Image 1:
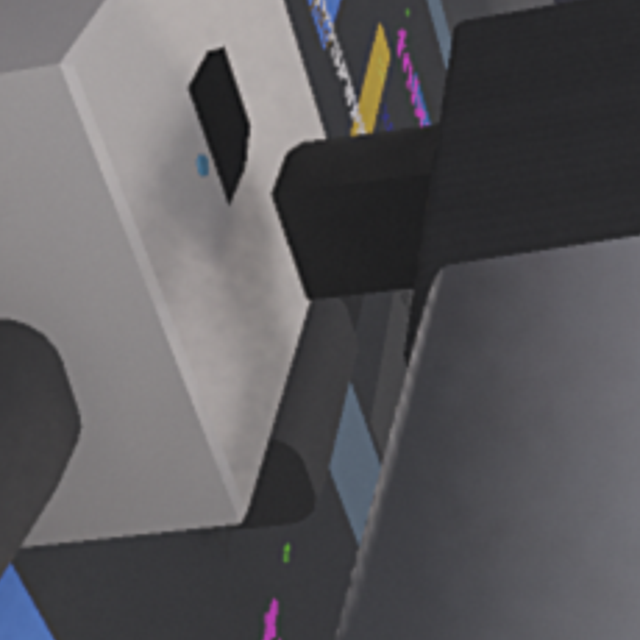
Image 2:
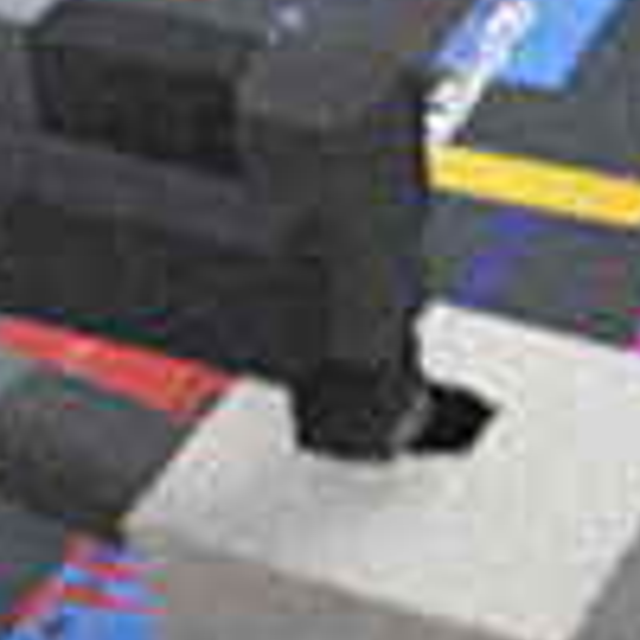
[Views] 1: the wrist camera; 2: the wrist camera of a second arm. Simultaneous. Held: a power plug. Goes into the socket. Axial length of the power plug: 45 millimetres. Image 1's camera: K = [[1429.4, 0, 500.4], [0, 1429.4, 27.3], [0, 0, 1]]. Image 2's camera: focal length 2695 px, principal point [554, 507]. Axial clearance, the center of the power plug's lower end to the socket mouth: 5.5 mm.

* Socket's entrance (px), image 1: [223, 116]
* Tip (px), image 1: [299, 212]
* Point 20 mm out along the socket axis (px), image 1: [428, 84]
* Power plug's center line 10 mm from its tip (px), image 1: [401, 199]
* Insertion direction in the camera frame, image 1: [-0.98, 0.16, 0.15]
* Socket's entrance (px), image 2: [438, 420]
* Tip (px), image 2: [366, 427]
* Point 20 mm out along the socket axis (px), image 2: [425, 278]
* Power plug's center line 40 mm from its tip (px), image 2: [324, 122]
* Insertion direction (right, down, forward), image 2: [0.04, 0.73, 0.68]
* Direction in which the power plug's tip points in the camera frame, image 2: [0.06, 0.73, 0.68]
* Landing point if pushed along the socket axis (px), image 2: [371, 465]
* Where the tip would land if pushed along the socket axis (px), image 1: [244, 219]

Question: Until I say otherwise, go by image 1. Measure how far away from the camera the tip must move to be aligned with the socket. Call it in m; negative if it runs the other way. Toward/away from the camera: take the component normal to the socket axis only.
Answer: -0.0017

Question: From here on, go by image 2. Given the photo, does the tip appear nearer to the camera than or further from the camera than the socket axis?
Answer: Nearer

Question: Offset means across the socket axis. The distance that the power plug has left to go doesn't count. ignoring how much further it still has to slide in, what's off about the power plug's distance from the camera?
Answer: it's too close

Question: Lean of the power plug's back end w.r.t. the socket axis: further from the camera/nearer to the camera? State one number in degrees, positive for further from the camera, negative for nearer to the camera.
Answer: 0
